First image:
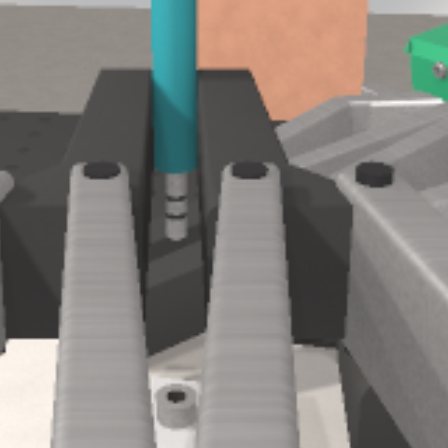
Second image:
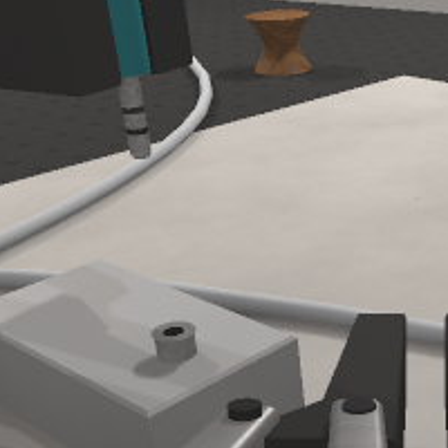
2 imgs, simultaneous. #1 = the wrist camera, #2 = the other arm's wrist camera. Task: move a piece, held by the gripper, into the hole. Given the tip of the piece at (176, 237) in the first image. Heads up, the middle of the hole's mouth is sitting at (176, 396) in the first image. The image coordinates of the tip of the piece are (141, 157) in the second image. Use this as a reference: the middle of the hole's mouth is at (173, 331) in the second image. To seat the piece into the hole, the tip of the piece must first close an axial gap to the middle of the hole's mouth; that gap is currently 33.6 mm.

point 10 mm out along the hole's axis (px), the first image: (176, 351)
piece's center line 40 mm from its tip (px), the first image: (174, 20)
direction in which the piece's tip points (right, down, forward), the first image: [0.01, 0.94, 0.33]
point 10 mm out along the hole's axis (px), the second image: (164, 283)
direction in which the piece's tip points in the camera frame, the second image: [0.02, 0.87, 0.48]
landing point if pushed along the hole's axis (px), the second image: (174, 331)
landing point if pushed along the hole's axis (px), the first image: (176, 396)

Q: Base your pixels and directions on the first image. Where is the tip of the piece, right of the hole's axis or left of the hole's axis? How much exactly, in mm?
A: 0 mm

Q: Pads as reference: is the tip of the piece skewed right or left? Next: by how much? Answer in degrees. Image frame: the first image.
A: right, 1 degree

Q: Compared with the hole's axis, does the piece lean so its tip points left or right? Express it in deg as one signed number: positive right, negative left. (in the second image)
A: 0
